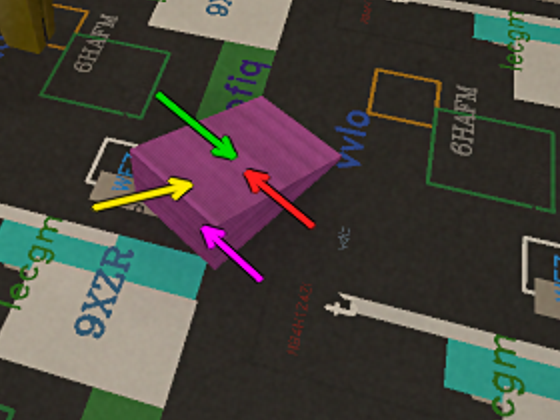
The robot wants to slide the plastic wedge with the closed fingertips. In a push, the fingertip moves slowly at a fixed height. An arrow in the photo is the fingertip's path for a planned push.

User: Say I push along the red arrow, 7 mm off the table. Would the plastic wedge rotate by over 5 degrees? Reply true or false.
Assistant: true
